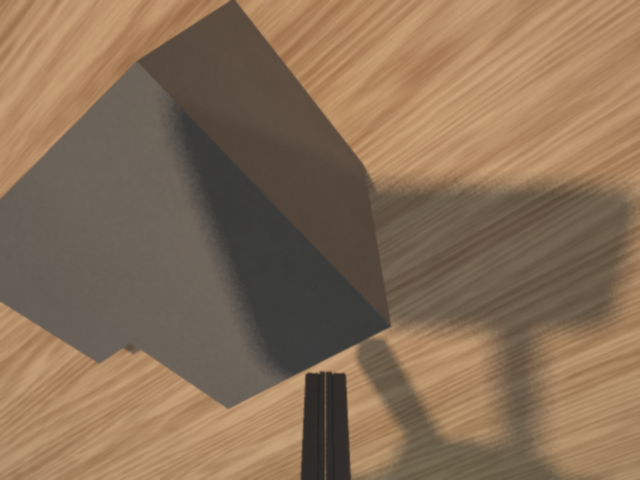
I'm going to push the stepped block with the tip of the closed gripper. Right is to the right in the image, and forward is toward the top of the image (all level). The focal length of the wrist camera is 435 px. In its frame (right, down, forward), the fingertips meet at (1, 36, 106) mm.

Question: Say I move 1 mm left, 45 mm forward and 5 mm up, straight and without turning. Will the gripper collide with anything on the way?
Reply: Yes

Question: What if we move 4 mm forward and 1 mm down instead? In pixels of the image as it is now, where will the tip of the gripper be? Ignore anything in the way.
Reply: (325, 372)

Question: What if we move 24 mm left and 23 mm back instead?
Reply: (238, 438)

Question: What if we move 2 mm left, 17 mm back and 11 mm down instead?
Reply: (319, 391)

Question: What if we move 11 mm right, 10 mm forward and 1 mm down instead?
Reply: (371, 358)

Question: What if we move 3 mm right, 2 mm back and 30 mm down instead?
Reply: (335, 308)

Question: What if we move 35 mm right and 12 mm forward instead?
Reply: (479, 354)
